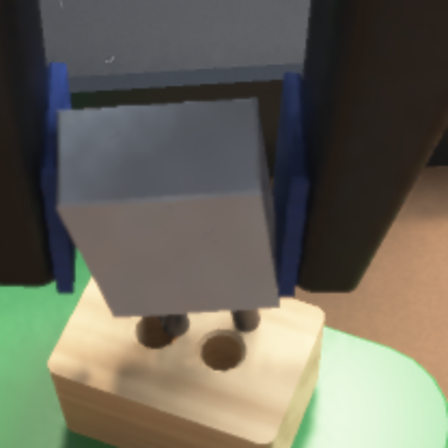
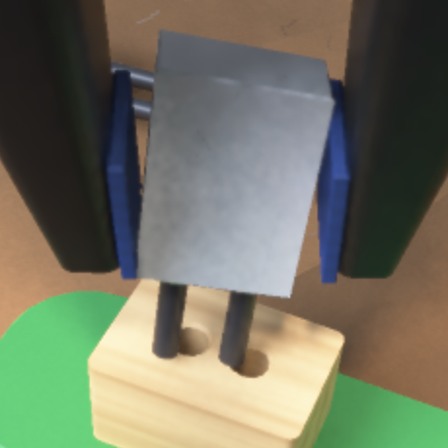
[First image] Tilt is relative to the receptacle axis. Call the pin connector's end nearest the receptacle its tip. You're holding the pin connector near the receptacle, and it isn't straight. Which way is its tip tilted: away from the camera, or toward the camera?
away
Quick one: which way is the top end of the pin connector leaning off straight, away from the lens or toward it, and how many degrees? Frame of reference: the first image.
Toward the lens, 9°
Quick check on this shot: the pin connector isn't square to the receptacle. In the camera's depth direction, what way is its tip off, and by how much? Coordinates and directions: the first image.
Away from the camera, 9°
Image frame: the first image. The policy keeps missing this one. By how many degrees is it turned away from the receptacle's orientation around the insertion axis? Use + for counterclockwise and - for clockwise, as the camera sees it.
22°
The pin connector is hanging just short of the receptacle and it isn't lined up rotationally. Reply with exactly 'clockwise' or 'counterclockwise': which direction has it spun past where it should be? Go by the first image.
counterclockwise
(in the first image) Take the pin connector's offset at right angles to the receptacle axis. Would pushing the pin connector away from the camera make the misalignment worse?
Yes
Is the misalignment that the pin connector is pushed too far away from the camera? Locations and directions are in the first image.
Yes
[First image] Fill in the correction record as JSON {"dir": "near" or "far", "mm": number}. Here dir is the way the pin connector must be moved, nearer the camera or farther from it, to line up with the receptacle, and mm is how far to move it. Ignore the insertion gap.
{"dir": "near", "mm": 1.6}
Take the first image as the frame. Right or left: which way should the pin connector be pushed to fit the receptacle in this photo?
It should be pushed to the left.
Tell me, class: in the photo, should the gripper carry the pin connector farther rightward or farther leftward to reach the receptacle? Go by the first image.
It should carry it farther leftward.
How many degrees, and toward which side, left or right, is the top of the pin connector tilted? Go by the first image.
6 degrees, left
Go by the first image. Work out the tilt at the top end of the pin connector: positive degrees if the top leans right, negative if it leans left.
-6°
